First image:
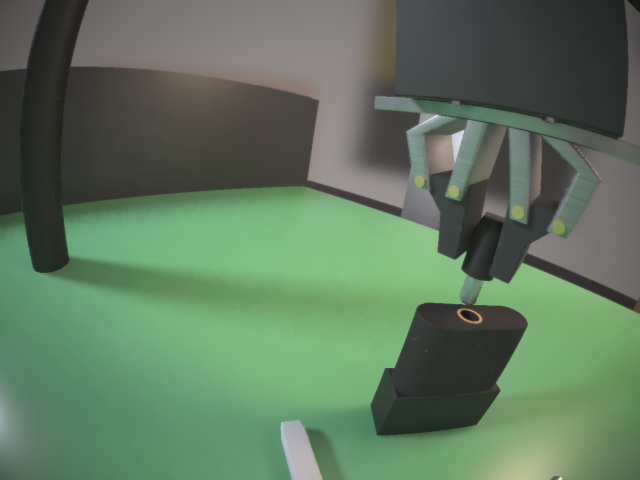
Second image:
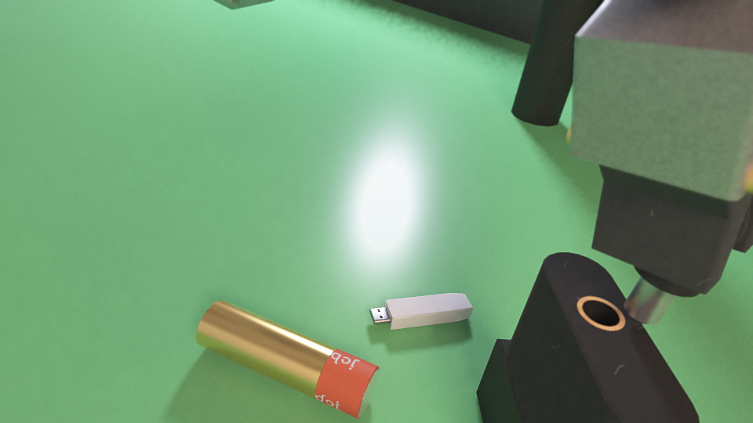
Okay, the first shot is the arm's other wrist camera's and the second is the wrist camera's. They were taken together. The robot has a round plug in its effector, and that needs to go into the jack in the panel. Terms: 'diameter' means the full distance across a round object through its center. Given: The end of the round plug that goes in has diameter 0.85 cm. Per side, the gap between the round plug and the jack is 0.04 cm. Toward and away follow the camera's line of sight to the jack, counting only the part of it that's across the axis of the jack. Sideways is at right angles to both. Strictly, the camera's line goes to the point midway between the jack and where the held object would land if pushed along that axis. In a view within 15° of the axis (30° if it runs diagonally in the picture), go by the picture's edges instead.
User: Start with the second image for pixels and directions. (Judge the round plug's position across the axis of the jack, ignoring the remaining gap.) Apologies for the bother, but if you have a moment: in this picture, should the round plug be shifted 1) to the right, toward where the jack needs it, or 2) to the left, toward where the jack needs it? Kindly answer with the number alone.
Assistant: 2
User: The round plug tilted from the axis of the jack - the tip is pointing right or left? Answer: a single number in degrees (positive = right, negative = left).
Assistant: -2
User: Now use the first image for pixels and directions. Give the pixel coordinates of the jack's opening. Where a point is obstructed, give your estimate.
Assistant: [469, 315]
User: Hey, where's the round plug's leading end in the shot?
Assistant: [466, 301]
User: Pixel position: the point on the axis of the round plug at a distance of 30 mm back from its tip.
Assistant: [488, 238]
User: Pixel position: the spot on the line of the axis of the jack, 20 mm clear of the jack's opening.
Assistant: [486, 273]
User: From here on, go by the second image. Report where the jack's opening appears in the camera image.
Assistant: [600, 312]
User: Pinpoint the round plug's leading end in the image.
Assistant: [639, 314]
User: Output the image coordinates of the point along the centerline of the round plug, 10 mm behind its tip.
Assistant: [658, 286]
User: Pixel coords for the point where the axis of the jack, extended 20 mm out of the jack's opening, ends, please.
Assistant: [633, 251]
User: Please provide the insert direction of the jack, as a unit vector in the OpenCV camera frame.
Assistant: [-0.13, 0.82, 0.55]
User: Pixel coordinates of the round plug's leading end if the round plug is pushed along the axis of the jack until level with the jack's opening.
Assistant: [635, 320]
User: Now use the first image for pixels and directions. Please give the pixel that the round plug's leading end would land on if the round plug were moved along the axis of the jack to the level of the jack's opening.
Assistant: [464, 305]
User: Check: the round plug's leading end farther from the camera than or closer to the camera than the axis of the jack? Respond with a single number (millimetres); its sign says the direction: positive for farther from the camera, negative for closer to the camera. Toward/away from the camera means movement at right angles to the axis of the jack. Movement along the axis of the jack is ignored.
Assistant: +7.8
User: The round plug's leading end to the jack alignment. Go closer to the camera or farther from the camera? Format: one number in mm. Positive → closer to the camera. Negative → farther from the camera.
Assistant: +7.8
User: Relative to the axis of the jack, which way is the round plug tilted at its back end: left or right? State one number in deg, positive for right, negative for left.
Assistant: 0
